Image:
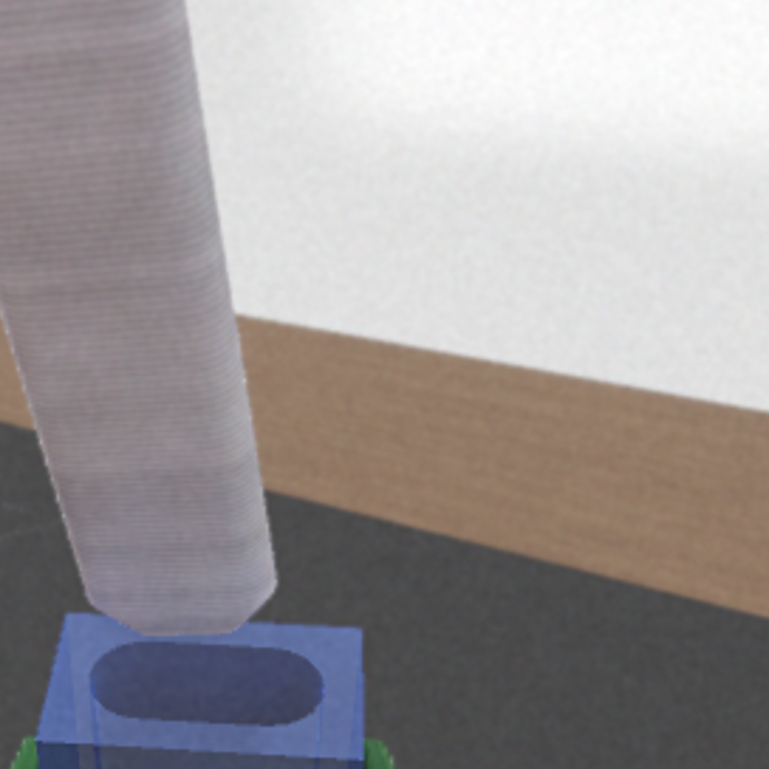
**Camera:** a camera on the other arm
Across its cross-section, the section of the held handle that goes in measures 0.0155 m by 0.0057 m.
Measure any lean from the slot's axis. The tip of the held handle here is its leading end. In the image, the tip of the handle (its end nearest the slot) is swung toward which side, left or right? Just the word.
right
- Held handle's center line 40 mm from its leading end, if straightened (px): (185, 133)
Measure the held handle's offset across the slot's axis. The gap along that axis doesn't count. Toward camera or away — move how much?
5 mm toward the camera.
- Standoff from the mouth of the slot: 2 mm
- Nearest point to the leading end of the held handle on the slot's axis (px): (206, 663)
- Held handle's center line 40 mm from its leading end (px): (85, 172)
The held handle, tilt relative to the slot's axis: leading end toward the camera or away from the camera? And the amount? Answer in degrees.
Away, 6°
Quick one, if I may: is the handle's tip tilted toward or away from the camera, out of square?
Away
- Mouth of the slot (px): (206, 682)
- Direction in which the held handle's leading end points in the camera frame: [0.14, 0.65, 0.74]
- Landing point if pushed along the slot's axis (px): (189, 638)
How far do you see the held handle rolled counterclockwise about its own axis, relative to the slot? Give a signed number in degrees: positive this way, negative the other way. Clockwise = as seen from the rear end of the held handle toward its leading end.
-1
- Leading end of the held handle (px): (188, 619)
